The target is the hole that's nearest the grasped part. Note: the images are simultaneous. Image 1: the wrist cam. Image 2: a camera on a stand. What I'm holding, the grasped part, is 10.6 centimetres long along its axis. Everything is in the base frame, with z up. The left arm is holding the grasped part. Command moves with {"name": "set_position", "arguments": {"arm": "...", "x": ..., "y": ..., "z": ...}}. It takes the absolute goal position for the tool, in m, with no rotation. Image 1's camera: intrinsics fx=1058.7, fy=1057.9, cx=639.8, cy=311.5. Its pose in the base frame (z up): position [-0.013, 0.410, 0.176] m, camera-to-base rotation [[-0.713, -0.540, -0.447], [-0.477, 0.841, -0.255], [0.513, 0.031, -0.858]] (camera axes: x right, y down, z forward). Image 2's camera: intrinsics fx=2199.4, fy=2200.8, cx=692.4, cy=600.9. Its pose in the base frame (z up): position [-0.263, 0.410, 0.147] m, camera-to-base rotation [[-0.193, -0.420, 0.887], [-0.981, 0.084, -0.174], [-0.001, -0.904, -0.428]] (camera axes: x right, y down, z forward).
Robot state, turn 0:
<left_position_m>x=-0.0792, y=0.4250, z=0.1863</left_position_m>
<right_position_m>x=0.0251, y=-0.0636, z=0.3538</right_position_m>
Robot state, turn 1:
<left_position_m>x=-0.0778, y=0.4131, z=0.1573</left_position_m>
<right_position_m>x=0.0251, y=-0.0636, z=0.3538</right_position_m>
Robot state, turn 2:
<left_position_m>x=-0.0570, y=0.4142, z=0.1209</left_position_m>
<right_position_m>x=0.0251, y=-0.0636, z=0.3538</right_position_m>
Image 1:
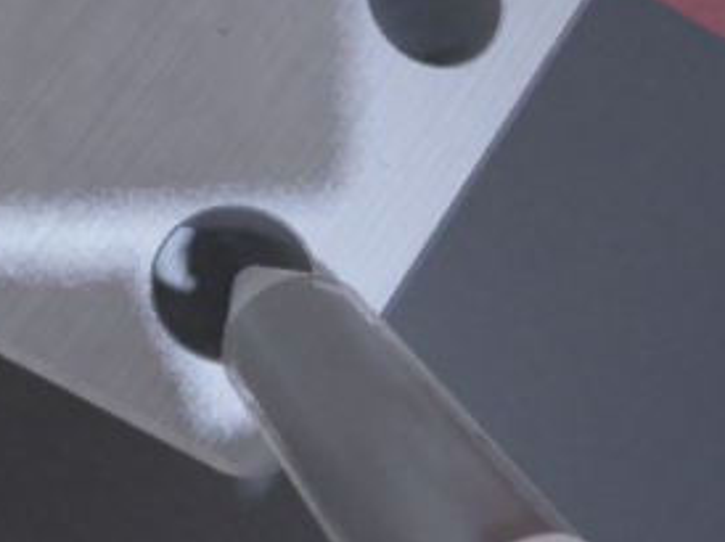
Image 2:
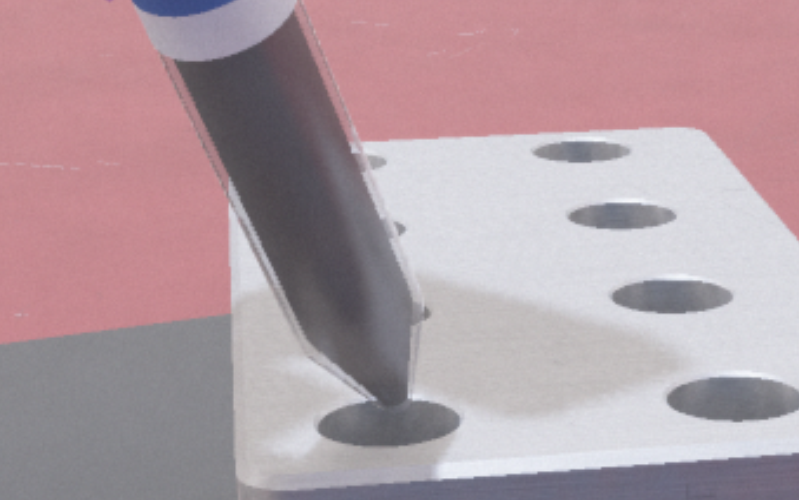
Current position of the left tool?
x=-0.0570, y=0.4142, z=0.1209
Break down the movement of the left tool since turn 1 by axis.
x=0.0208, y=0.0011, z=-0.0364
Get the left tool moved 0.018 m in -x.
{"name": "set_position", "arguments": {"arm": "left", "x": -0.0750, "y": 0.4142, "z": 0.1209}}
